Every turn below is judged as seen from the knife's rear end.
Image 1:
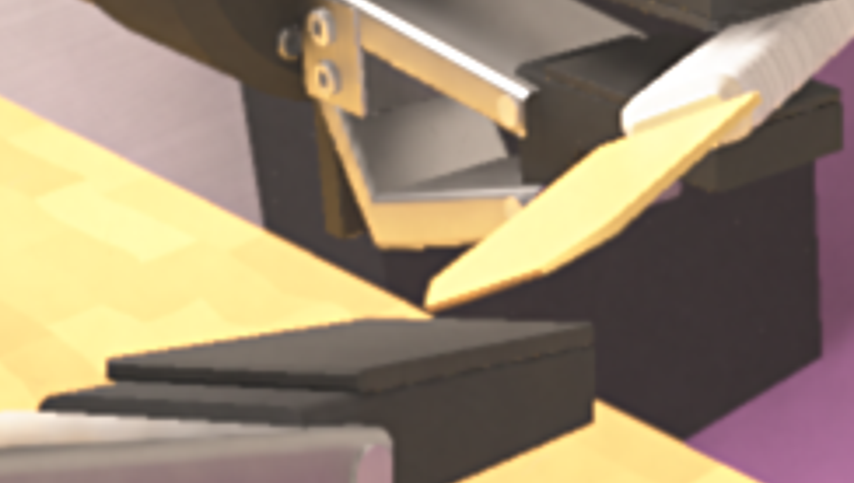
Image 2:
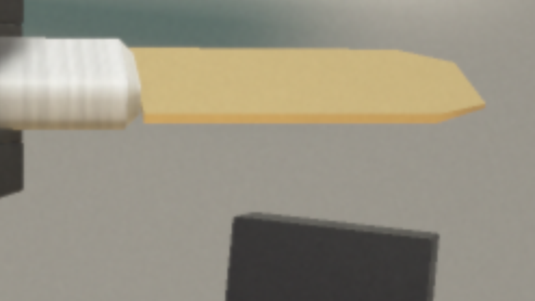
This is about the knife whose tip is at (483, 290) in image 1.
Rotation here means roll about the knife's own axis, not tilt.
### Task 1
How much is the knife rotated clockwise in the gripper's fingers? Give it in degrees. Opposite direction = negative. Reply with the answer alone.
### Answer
+24
